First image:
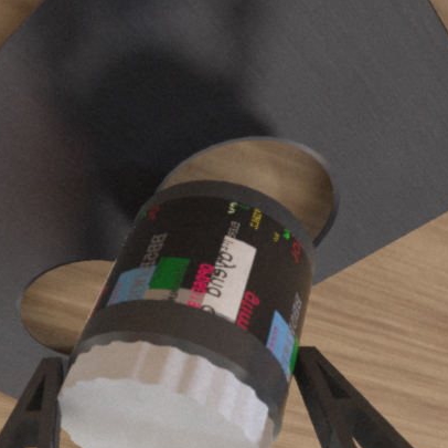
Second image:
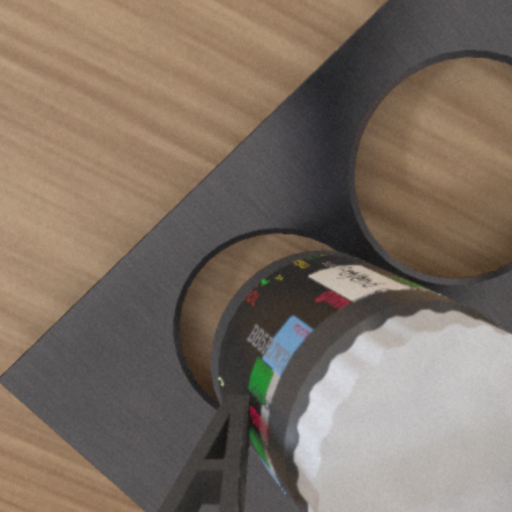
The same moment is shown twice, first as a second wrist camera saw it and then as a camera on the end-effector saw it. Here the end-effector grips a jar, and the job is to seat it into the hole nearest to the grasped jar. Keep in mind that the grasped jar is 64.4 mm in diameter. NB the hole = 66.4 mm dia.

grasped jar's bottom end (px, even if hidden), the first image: (221, 250)
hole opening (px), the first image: (241, 218)
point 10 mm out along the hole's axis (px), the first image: (245, 237)
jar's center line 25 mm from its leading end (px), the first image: (203, 303)
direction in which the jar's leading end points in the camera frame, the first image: [0.34, -0.75, 0.56]
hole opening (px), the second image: (279, 334)
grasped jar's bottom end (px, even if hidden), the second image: (309, 352)
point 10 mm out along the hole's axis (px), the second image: (279, 344)
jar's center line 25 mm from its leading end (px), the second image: (342, 378)
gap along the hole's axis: 16.6 mm
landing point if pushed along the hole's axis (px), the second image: (309, 335)
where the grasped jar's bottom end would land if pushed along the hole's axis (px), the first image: (214, 219)

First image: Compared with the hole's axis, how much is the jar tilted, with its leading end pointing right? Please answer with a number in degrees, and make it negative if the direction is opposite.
21

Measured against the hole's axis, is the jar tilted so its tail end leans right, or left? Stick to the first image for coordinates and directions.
left

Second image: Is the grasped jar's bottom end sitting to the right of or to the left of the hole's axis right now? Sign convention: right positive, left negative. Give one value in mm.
9.7

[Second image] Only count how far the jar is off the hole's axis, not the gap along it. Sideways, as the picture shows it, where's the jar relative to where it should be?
Too far right
